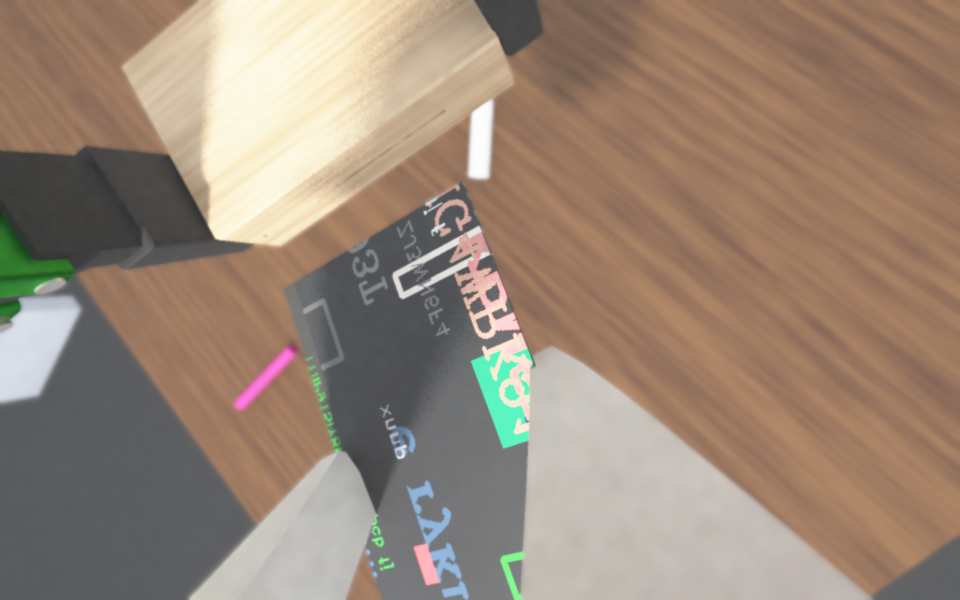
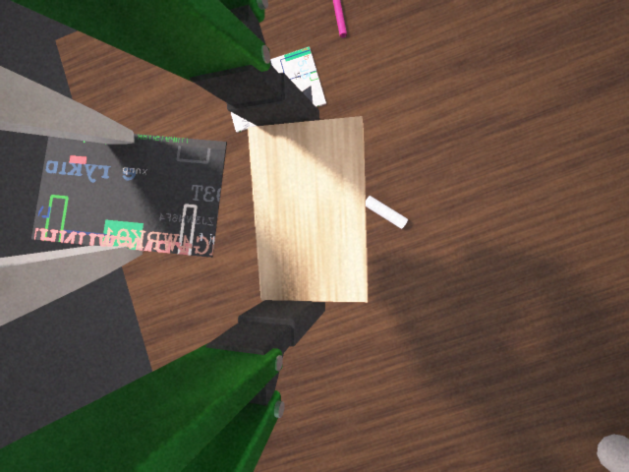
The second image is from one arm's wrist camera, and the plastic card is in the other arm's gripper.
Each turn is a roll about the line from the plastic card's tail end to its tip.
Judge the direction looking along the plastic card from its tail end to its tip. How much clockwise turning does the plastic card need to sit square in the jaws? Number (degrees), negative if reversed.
13

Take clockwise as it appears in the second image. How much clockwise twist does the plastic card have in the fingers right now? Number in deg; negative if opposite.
13

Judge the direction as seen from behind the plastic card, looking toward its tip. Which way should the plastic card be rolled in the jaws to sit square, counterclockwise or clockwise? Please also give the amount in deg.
Clockwise, 13°

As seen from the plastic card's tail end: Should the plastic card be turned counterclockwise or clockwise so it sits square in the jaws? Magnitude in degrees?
Clockwise, 13°
